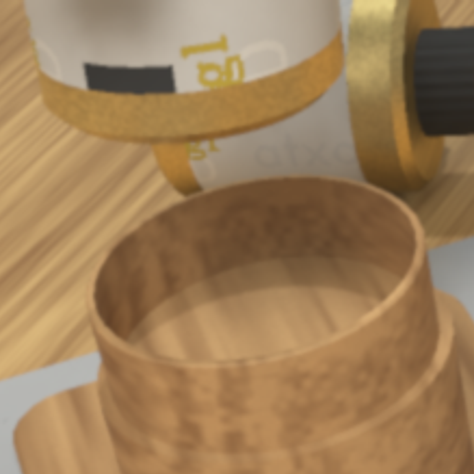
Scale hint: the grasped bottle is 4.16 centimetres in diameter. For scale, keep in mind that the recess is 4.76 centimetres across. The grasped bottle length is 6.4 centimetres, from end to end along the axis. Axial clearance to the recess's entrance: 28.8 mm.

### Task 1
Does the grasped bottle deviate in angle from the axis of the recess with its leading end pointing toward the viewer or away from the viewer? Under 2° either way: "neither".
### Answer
Toward

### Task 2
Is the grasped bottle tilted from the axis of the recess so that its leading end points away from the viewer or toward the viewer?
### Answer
Toward

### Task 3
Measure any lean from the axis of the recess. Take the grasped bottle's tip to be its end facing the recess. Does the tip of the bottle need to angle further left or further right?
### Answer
Further right

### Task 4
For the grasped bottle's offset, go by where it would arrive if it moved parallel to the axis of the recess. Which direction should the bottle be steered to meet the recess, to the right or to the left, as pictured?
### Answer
It should be steered to the right.

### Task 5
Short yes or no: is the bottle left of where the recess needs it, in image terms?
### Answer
Yes
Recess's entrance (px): (254,263)
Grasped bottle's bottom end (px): (195,87)
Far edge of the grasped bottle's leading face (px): (183,39)
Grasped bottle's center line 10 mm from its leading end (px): (185,17)
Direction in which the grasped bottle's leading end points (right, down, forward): [0.08, 0.83, 0.55]
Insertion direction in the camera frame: [0.15, 0.76, 0.63]
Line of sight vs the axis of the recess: 59°
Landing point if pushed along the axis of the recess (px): (236,264)
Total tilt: 7°
